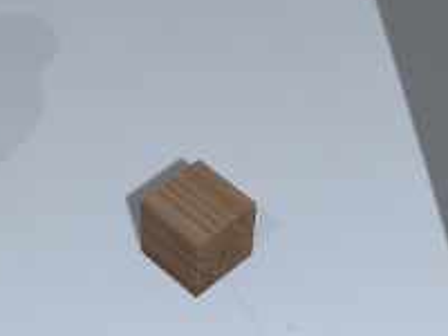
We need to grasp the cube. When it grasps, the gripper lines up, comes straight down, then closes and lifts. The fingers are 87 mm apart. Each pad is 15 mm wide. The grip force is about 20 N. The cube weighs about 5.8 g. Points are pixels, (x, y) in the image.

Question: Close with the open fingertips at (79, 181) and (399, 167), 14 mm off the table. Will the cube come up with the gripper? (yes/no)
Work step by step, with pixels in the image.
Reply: Way in: clear.
The fingers overlap it by 7 mm from their tips.
They meet a corner or a slope.
That's too steep for friction to hold.
Answer: no
